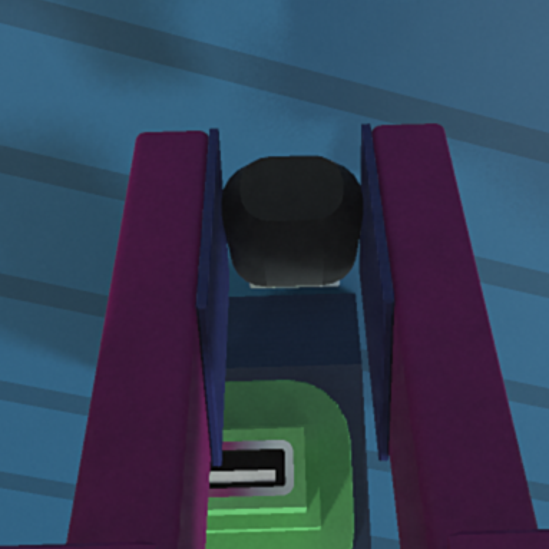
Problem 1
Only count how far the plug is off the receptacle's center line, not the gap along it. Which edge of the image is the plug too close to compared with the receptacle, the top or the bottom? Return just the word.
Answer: top
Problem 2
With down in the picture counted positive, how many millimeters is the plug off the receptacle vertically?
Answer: -25 mm
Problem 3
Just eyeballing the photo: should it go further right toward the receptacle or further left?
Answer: It should go further left.
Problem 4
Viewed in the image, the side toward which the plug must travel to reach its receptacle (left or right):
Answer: Left
